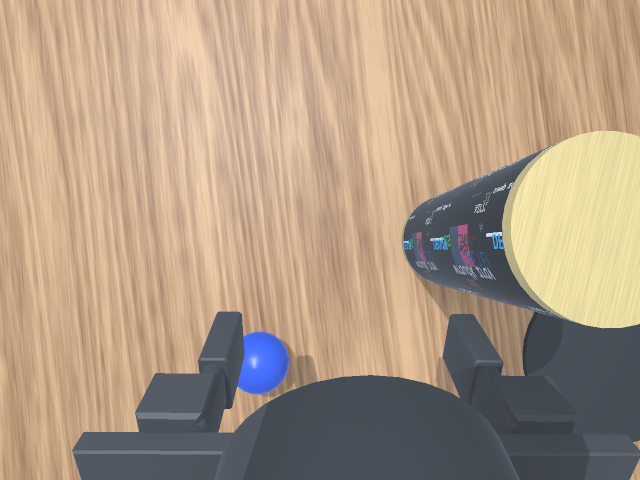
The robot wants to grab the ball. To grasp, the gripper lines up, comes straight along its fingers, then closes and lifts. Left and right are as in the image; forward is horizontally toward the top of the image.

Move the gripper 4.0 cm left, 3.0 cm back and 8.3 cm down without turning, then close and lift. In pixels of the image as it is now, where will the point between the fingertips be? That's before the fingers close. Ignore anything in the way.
(260, 359)

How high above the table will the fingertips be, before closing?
1.7 cm

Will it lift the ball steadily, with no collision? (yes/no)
yes

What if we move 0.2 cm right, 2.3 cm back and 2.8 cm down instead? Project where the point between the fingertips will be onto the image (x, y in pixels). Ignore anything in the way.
(344, 378)

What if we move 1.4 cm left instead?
(305, 335)

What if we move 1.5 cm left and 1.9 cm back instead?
(302, 390)

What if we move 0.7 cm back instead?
(345, 354)
